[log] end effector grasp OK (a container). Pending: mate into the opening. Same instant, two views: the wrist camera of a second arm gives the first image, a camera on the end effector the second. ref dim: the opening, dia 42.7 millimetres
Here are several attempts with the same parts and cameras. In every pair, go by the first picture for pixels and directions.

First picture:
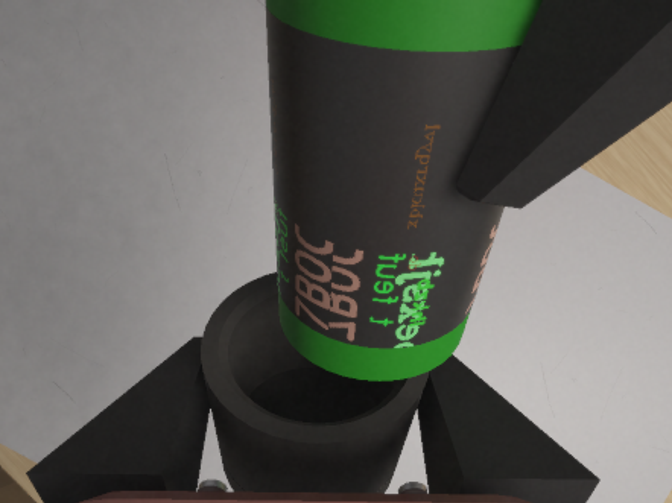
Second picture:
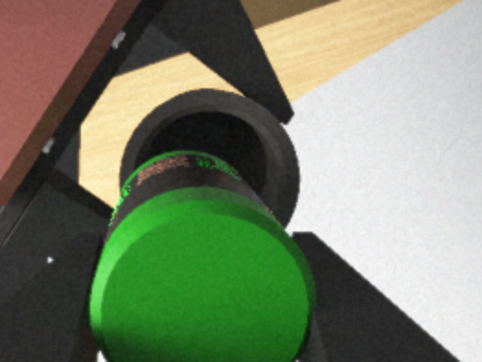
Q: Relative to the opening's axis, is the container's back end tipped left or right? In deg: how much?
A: 1.7° left
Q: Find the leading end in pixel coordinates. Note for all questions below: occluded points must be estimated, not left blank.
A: [370, 317]
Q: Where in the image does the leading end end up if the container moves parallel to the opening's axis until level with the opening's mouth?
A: [364, 346]
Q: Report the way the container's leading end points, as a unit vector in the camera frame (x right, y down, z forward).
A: [-0.02, 0.67, 0.74]

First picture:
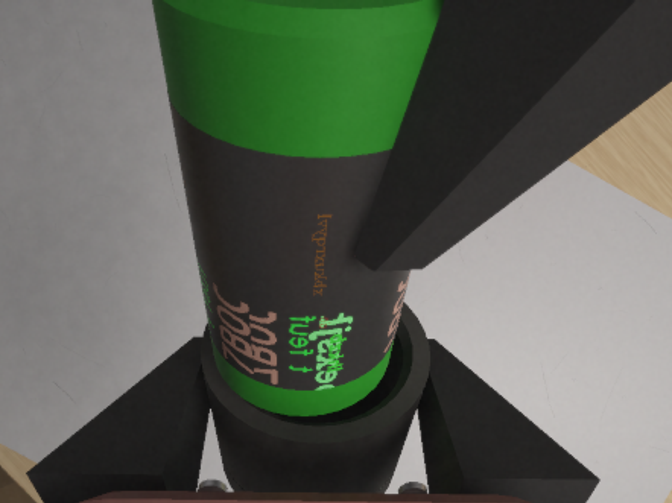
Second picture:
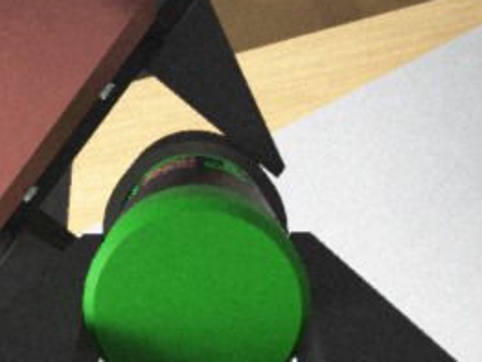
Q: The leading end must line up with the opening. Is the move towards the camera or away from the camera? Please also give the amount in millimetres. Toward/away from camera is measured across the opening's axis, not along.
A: 2.3 mm away
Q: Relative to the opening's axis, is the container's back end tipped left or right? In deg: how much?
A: 0.0°
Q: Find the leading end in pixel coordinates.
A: [302, 347]
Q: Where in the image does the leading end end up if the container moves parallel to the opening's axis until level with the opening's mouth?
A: [301, 350]
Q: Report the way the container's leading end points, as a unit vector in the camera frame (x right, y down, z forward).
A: [-0.04, 0.62, 0.78]

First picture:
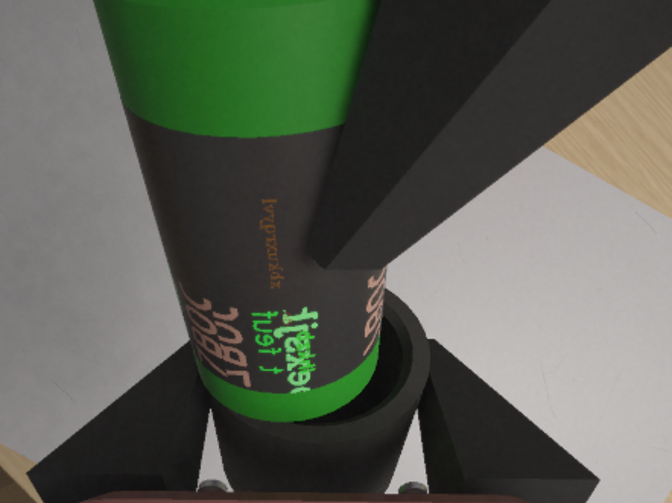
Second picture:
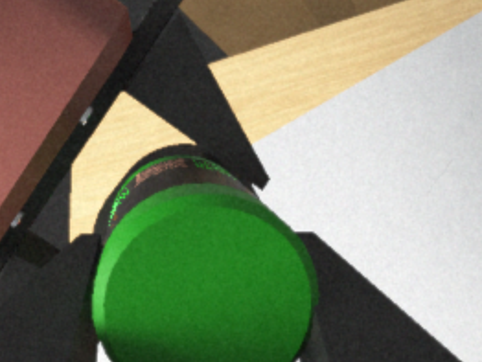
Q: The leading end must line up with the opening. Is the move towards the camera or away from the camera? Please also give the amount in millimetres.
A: 5.3 mm away
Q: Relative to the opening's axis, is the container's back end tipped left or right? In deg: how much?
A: 3.6° left
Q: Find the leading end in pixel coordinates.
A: [288, 354]
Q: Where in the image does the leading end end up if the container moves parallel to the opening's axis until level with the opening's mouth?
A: [288, 359]
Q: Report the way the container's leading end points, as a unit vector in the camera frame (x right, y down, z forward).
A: [0.02, 0.67, 0.74]

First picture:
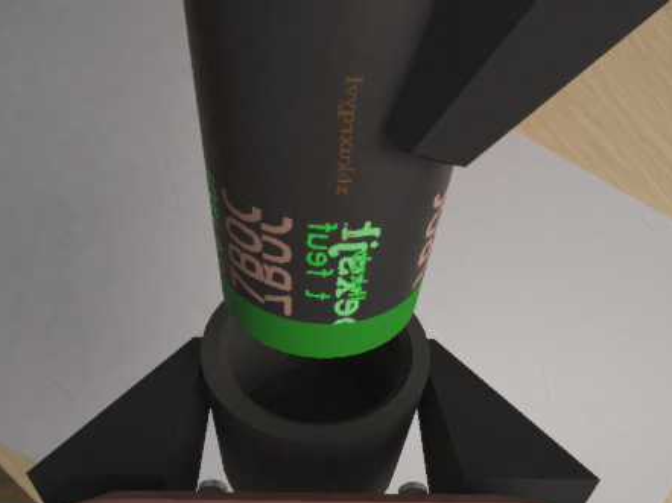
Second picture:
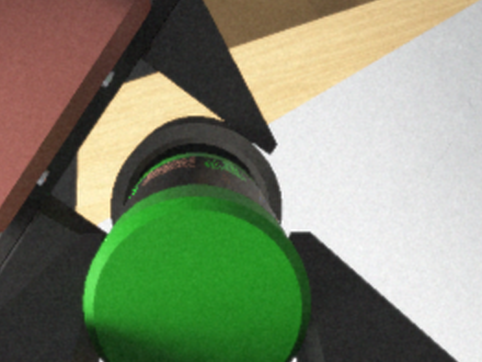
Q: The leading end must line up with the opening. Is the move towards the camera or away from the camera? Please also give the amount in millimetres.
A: 0.0 mm
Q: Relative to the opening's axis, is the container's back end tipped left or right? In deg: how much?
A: 0.0°
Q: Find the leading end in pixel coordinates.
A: [319, 289]
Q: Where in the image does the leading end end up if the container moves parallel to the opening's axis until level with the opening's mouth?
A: [316, 343]
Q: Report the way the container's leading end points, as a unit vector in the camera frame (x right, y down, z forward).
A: [-0.04, 0.62, 0.78]
